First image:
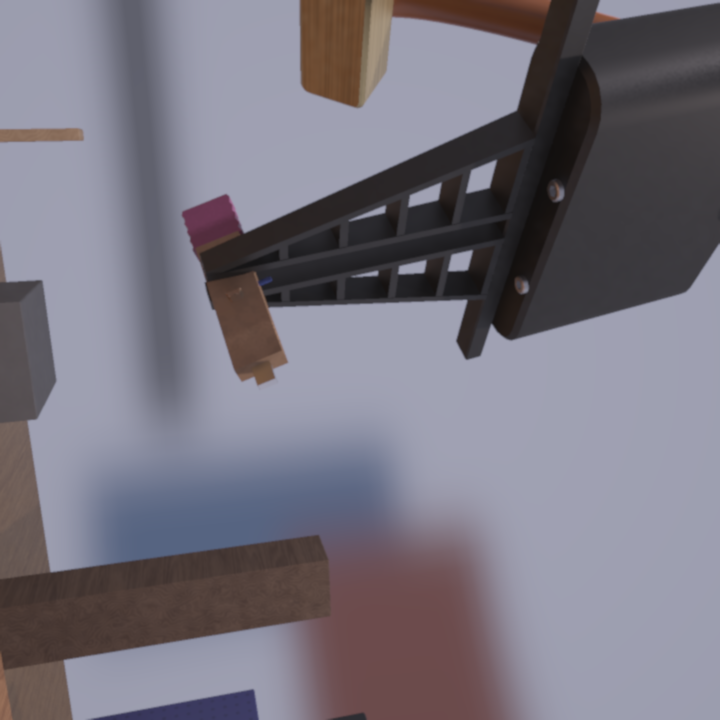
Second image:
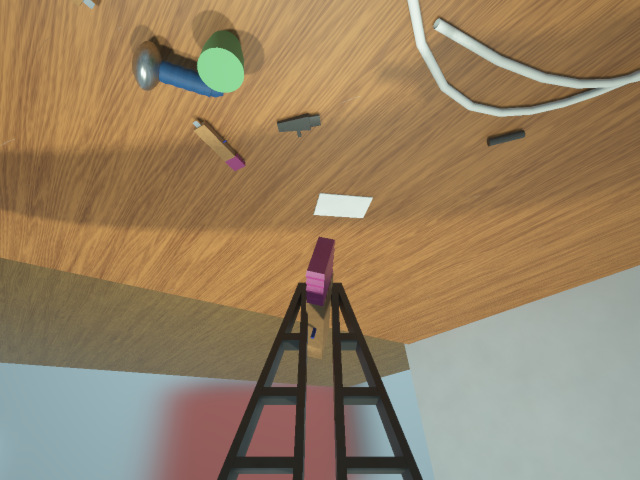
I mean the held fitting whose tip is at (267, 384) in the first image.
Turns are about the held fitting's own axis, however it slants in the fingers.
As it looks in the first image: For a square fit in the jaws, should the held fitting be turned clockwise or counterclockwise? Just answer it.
clockwise
